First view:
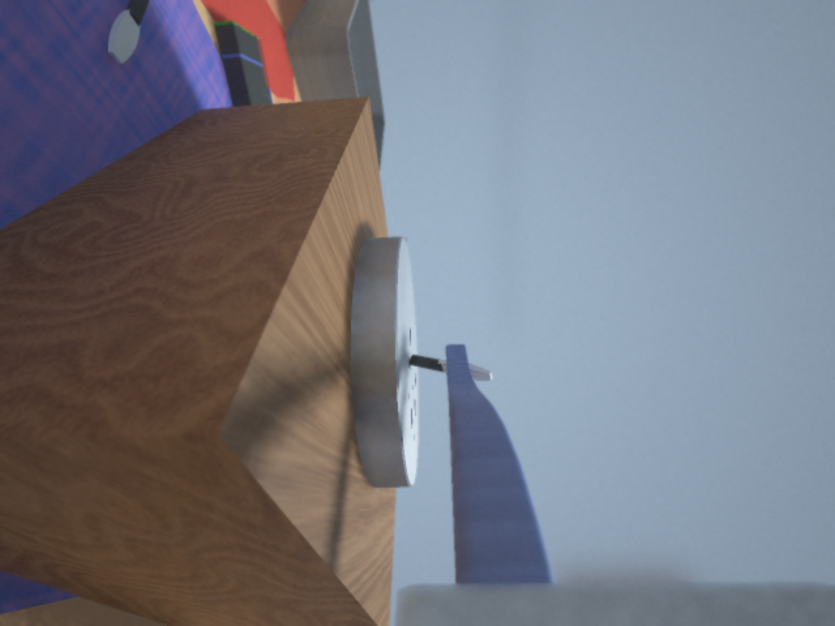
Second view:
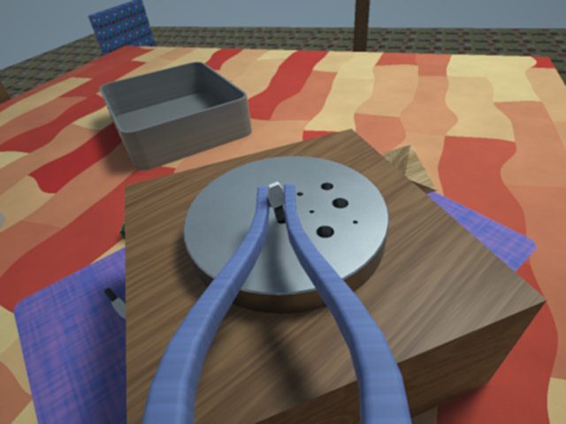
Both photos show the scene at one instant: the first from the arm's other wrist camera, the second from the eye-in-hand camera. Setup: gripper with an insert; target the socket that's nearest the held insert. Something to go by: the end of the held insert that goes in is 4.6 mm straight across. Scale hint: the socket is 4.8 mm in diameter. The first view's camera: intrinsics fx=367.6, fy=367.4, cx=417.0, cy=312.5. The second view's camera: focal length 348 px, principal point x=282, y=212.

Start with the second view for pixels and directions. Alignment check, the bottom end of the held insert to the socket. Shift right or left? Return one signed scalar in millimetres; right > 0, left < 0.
1
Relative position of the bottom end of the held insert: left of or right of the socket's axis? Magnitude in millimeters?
left, 1 mm
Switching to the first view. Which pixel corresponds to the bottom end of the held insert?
x=412, y=359
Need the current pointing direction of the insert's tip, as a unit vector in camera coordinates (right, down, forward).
[-0.89, -0.13, 0.45]
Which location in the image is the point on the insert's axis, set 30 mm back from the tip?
x=485, y=374
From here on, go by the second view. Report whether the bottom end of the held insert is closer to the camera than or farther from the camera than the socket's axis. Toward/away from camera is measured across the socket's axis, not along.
farther
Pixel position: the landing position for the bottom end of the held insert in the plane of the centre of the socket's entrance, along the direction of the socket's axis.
x=280, y=218
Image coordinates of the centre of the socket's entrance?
x=282, y=220
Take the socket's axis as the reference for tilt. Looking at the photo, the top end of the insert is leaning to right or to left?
left
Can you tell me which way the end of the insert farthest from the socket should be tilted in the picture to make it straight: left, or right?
Right
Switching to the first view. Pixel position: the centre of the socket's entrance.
x=409, y=364
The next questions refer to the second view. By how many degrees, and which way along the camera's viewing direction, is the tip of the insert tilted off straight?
26° away from the camera
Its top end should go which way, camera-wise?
Away from the camera.
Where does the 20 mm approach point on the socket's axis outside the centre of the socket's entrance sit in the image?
x=278, y=186
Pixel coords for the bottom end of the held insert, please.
x=280, y=216
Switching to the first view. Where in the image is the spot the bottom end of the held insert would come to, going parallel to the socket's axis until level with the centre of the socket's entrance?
x=409, y=359
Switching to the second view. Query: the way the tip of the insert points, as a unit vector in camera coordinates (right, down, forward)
[0.07, 0.39, 0.92]
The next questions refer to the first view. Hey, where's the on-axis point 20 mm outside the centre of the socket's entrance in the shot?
x=460, y=362
